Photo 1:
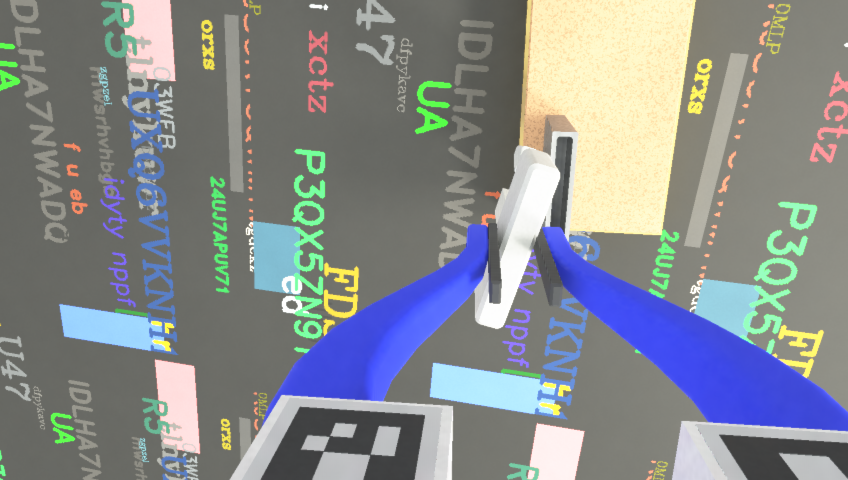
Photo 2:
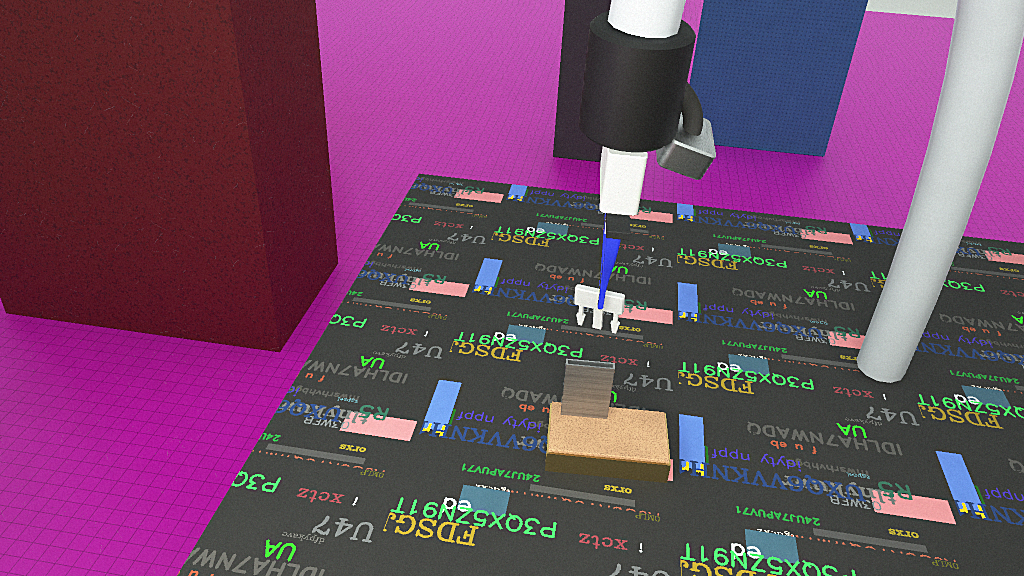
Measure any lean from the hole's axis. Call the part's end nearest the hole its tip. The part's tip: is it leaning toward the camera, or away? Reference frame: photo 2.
away

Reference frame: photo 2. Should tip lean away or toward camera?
toward

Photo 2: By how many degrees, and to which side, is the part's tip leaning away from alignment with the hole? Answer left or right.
3 degrees, right

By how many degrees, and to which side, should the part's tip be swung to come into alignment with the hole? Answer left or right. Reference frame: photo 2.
3 degrees, left

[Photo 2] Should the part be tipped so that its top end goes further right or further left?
right

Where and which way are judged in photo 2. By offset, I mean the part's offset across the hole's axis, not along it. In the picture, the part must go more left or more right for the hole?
More left

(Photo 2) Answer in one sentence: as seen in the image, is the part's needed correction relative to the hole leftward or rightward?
Its needed correction is leftward.

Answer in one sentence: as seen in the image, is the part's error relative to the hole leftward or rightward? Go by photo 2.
Its error is rightward.

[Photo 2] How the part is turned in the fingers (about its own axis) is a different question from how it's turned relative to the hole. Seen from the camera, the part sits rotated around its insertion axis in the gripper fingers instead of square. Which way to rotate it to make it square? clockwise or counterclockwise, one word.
counterclockwise

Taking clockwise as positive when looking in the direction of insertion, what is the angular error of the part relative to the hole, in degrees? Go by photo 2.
16°

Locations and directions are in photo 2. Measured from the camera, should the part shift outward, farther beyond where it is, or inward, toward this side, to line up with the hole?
Inward

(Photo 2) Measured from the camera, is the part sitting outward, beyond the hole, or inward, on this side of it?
Outward

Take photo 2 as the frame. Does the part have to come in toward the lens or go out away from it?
in
